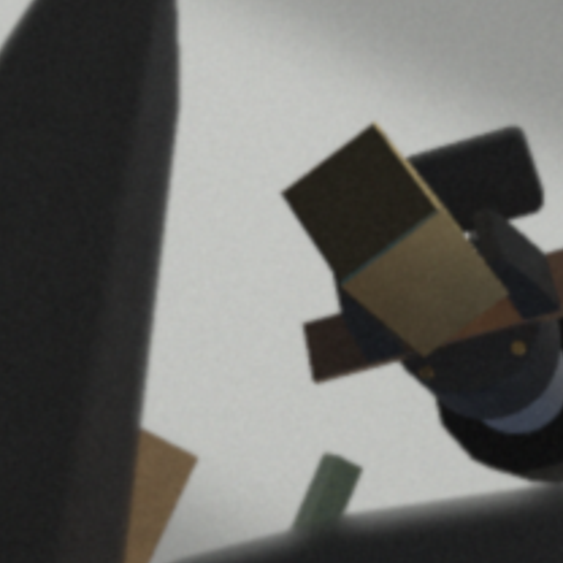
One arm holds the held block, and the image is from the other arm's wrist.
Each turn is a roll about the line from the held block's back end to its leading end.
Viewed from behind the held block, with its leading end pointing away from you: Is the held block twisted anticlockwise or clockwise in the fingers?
clockwise
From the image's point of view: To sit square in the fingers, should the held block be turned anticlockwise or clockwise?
clockwise
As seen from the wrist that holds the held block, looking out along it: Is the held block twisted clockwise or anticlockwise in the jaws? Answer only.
clockwise
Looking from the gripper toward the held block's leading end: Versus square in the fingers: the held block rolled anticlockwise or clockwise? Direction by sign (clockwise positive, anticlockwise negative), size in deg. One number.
21
